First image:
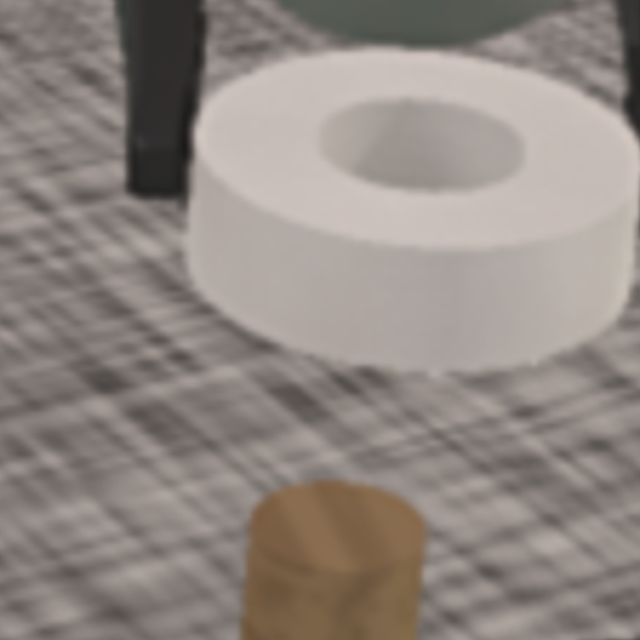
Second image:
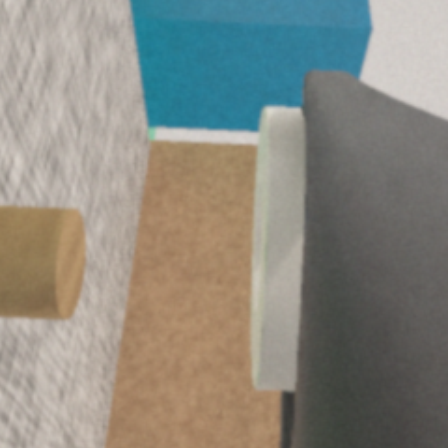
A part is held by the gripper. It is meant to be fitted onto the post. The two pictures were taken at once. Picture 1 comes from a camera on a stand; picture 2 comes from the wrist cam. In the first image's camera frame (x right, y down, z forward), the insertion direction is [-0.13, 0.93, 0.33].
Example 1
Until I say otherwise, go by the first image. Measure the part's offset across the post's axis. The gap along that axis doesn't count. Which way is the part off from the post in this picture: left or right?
right

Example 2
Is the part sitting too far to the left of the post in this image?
No

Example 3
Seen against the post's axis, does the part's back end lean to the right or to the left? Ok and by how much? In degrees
0°
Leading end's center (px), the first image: (409, 265)
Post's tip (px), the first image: (338, 524)
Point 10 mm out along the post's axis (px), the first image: (344, 457)
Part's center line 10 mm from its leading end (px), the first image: (416, 196)
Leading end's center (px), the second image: (257, 245)
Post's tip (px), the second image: (72, 263)
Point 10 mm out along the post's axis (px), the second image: (119, 265)
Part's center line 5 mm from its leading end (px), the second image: (281, 246)
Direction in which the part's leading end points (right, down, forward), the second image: [-1.00, -0.04, -0.02]
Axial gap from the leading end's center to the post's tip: 38.8 mm
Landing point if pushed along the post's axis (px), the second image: (71, 237)
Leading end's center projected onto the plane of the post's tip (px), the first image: (383, 529)

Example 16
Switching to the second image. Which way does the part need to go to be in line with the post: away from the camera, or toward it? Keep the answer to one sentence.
It needs to go away from the camera.
